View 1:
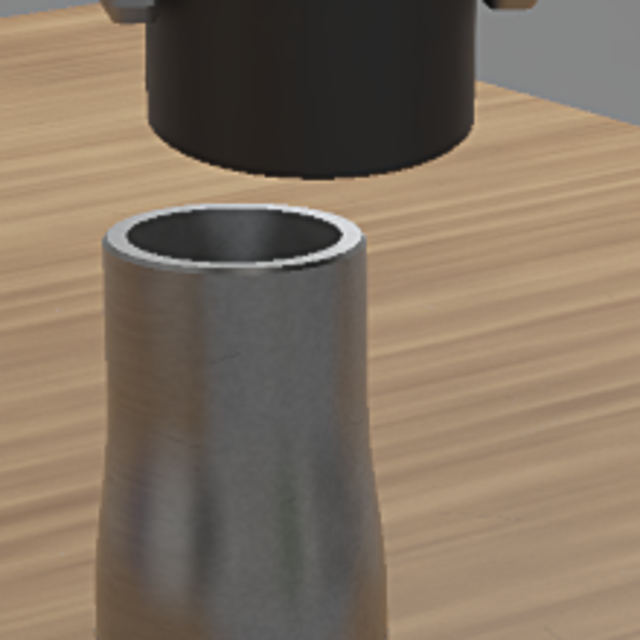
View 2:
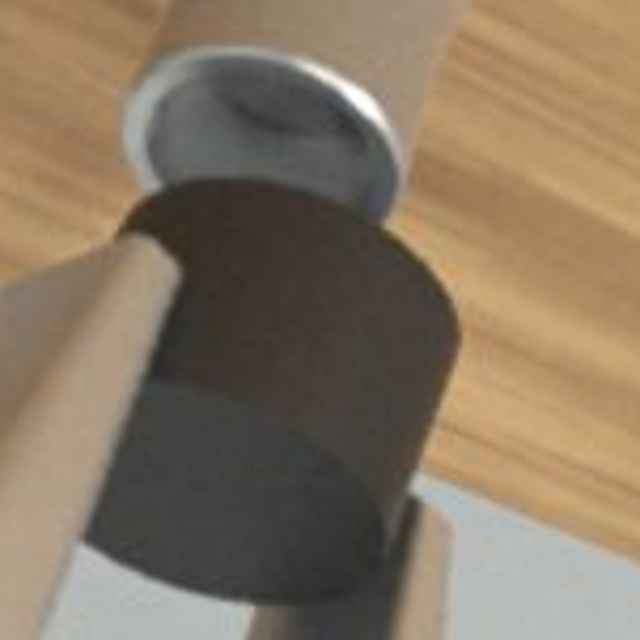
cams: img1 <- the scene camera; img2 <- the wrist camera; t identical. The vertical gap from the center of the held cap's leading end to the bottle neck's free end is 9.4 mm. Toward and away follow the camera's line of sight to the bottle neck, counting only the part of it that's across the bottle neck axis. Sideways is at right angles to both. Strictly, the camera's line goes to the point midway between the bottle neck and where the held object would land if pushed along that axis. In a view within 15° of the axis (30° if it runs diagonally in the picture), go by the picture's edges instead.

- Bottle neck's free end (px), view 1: (234, 234)
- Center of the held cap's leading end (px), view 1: (310, 119)
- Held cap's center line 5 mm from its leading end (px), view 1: (311, 61)
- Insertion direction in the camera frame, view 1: [-0.01, 0.91, 0.42]
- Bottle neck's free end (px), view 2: (262, 160)
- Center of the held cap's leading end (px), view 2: (291, 298)
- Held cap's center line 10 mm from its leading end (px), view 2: (247, 397)
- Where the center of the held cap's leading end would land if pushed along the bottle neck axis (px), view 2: (316, 215)
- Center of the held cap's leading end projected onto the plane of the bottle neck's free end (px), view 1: (312, 230)
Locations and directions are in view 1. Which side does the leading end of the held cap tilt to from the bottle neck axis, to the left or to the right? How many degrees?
1° left
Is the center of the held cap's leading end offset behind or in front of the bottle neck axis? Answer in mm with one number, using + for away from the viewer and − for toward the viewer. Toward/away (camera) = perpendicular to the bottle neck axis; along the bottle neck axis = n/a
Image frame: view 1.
1.2
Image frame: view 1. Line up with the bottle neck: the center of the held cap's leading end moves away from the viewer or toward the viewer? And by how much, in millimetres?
1.2 mm toward
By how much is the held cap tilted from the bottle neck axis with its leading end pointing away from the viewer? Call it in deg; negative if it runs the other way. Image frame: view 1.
8
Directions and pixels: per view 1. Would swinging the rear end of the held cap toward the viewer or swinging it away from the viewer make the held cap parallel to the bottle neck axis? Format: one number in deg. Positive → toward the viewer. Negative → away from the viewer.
-8
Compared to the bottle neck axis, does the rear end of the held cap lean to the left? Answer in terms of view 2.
Yes
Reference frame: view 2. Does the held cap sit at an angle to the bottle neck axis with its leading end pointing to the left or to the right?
Right
